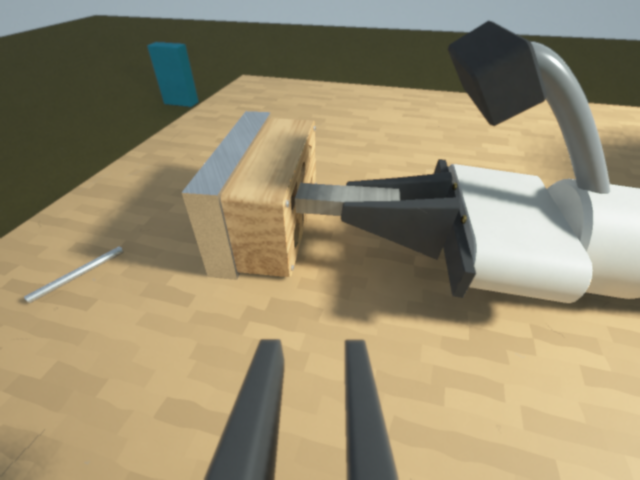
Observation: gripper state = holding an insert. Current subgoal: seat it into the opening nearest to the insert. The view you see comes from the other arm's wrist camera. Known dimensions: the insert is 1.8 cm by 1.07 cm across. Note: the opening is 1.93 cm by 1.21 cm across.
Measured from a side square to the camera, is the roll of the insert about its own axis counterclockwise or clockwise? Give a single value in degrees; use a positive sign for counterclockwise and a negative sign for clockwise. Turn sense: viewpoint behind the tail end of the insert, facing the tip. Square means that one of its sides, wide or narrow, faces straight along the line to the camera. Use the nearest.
35
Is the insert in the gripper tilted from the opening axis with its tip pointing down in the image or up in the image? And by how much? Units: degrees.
0°
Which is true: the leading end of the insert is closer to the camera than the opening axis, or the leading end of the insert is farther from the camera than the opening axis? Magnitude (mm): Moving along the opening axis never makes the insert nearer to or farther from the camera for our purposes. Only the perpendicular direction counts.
Can't tell exactly from this view: somewhere between 11.0 mm closer and 3.0 mm farther. A closer look or another angle would help.
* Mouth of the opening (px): (294, 197)
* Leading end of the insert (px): (298, 197)
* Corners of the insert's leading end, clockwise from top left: (300, 182), (301, 196), (295, 212), (295, 198)
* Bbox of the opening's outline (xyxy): [290, 181, 297, 214]
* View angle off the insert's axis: 80°
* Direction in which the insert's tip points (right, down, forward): [-0.99, -0.08, 0.10]
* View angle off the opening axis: 79°
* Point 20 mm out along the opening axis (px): (325, 200)
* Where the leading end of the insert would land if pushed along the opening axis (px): (294, 197)
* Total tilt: 0°
